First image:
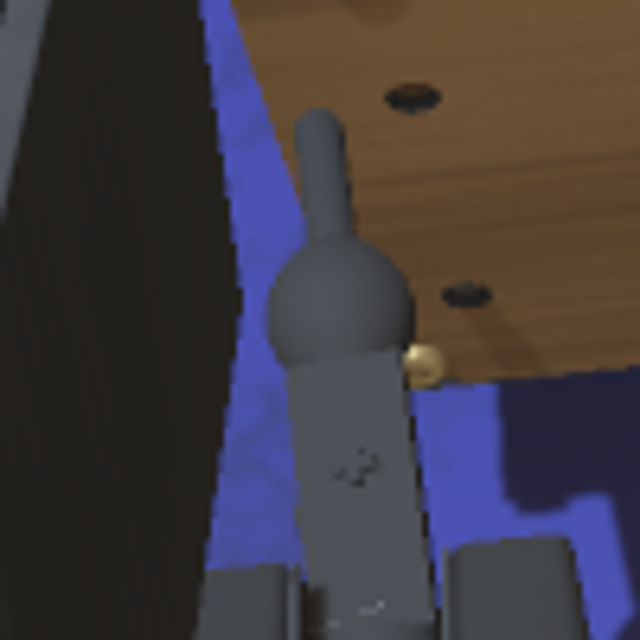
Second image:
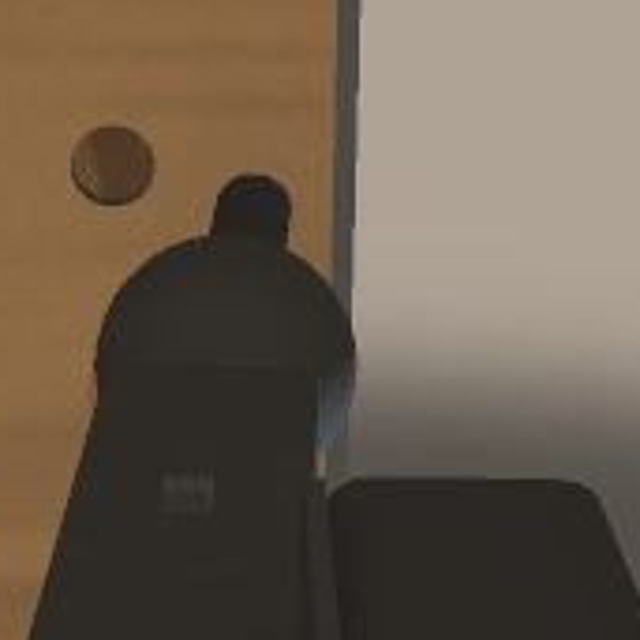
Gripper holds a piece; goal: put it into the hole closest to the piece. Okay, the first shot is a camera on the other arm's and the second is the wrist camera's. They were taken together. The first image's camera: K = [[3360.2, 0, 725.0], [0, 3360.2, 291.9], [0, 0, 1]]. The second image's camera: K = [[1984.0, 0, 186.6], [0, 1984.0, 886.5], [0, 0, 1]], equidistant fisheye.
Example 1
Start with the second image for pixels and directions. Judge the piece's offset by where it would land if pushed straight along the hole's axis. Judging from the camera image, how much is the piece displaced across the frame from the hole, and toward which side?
7.5 mm toward the right

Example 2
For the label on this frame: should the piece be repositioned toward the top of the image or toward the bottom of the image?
Top

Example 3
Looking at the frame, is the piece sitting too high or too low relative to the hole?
Too low

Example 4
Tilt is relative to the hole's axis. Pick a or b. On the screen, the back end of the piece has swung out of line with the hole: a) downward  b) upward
a

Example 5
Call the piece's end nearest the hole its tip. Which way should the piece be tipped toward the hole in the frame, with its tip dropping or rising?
dropping

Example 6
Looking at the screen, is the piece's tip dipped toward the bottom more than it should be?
No

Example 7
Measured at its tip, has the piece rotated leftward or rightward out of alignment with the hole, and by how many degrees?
Rightward, 5°

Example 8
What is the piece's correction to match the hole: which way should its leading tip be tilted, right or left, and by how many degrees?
Left, 5 degrees
